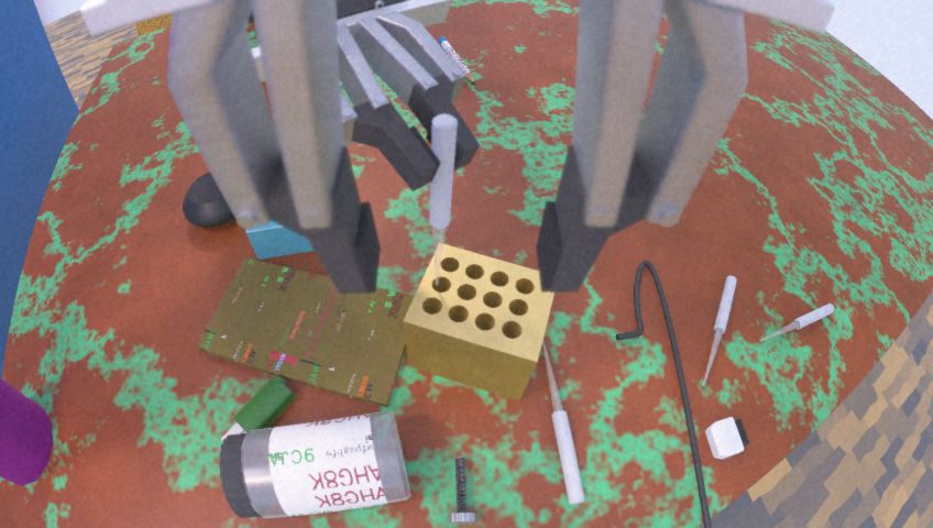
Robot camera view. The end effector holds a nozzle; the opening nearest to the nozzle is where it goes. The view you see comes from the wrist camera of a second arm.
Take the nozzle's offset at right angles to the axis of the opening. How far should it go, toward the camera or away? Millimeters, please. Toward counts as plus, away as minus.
-2.2 mm
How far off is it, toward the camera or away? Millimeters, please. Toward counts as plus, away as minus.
+2.2 mm
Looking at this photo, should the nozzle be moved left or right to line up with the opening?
It should be moved right.
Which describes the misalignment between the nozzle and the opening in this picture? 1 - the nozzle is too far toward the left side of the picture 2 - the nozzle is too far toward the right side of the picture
1
